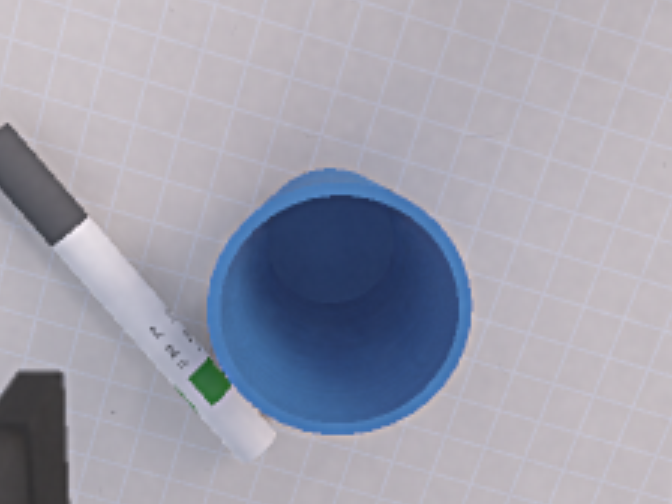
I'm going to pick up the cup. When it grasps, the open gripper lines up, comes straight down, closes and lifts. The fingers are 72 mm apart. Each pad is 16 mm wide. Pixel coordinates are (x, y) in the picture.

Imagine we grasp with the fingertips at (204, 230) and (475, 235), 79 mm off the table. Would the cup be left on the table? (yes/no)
no
